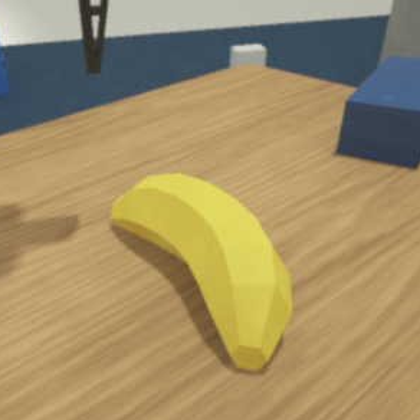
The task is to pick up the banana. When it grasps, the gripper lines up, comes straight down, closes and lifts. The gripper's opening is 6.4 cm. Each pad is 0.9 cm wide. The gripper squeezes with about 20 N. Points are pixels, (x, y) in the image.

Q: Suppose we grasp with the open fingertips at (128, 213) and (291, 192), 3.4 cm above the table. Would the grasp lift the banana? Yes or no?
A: No
